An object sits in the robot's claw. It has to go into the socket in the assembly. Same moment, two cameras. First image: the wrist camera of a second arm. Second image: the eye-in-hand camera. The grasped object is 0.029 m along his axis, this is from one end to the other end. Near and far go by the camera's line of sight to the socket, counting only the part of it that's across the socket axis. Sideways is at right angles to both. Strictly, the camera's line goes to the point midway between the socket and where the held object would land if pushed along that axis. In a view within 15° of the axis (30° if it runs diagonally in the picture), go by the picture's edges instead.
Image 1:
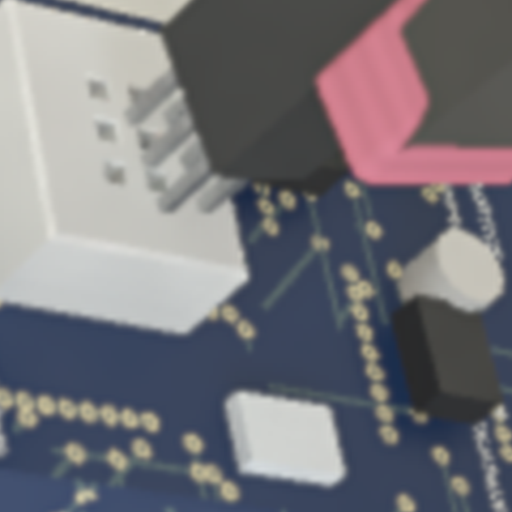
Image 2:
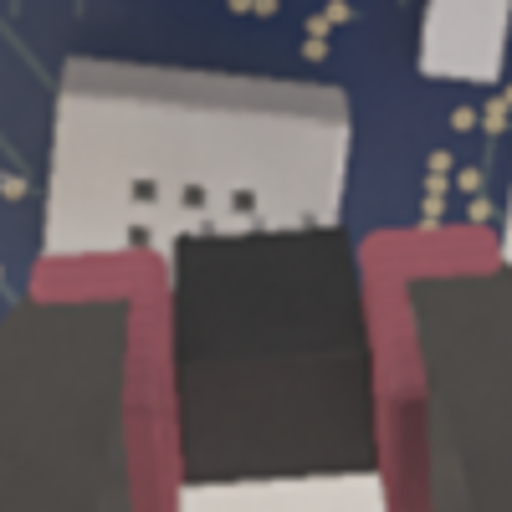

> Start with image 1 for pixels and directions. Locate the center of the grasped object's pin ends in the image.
(167,162)
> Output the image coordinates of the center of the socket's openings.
(128,134)
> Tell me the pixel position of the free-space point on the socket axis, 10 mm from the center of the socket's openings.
(208,56)
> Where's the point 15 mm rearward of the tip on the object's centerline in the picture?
(295,45)
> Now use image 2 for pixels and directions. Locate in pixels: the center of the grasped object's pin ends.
(259,247)
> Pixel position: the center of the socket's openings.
(191,220)
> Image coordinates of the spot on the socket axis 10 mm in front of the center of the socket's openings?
(191,272)
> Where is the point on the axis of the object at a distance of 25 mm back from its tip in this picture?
(274,393)
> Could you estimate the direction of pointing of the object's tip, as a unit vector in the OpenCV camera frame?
[-0.01, -0.37, 0.93]
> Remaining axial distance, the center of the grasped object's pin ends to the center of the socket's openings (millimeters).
3.6 mm
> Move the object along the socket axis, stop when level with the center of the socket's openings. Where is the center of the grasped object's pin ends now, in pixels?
(258,229)
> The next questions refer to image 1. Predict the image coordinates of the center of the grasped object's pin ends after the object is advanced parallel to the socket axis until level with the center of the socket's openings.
(138,190)
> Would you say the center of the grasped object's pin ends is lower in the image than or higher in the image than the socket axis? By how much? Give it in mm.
Lower, 3.3 mm
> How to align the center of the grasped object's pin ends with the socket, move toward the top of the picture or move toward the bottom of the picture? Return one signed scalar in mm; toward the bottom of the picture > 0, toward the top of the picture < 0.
-3.3
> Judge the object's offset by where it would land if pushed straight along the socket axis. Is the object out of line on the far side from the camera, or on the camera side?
On the camera side, 3.4 mm.
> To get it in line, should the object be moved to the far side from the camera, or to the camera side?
To the far side from the camera, 3.4 mm.
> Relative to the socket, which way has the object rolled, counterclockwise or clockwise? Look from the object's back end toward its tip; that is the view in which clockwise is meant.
Counterclockwise
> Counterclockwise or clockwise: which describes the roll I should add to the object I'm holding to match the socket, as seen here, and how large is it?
Clockwise, 11°.
